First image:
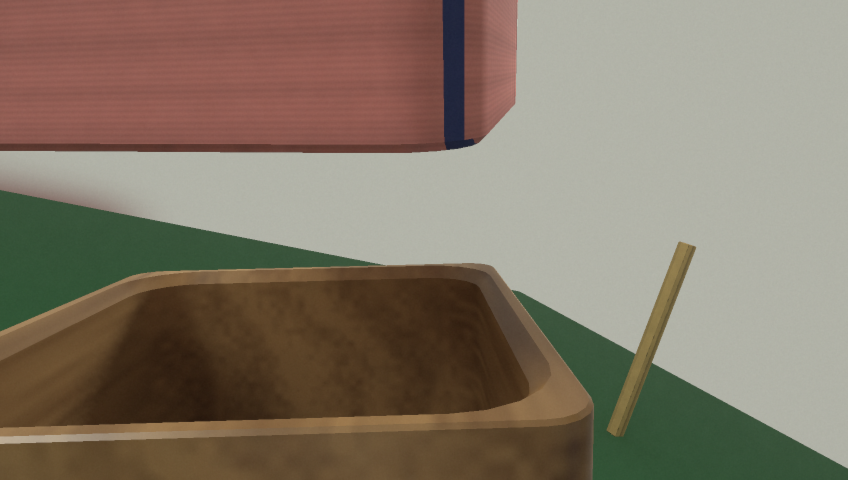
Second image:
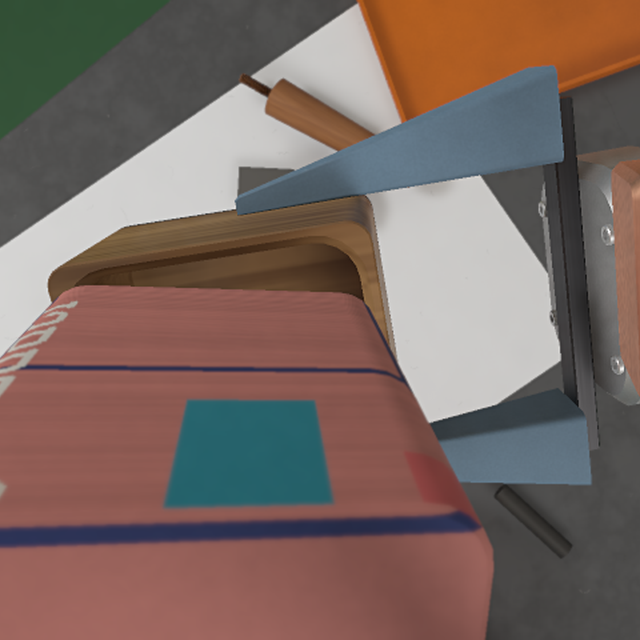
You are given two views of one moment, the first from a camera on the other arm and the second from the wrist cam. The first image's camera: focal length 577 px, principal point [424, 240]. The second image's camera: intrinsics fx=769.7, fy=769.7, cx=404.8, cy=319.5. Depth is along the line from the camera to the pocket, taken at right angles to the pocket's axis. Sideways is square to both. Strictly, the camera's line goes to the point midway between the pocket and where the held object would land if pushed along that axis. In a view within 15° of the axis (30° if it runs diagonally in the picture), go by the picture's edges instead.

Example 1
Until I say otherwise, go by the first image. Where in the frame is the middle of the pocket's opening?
[275, 314]
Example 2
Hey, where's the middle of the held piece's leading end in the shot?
[283, 121]
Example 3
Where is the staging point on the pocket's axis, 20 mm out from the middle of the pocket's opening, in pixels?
[266, 166]
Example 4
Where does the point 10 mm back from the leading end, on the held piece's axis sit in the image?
[275, 40]
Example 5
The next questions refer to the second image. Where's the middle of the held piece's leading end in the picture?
[217, 436]
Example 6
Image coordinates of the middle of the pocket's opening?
[239, 394]
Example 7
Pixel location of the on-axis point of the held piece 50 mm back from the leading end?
[197, 605]
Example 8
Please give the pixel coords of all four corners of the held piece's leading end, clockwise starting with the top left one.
[50, 287], [374, 296], [356, 560], [64, 571]
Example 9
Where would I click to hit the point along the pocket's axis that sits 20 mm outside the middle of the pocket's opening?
[223, 435]
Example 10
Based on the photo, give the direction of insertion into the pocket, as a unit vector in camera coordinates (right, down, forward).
[-0.04, -0.31, 0.95]
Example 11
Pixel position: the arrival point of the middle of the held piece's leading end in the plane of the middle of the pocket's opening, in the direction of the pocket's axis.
[239, 383]
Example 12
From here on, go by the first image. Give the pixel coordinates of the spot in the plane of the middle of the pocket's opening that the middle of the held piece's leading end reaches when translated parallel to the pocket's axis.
[294, 314]
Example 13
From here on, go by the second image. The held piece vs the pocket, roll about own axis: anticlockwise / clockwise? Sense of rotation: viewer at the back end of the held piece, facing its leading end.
Clockwise
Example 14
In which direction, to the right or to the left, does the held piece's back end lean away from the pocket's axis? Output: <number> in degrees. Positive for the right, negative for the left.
+7
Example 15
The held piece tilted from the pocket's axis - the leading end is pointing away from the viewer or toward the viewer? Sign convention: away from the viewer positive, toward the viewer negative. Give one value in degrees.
+4
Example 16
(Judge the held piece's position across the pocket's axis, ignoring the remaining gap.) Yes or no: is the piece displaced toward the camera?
Yes
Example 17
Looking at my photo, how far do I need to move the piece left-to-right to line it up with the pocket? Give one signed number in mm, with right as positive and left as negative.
+1.0 mm
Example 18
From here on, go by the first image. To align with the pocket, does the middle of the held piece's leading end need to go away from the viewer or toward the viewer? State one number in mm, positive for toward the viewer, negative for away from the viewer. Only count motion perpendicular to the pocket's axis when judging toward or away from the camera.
-1.1
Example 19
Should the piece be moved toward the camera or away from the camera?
away from the camera
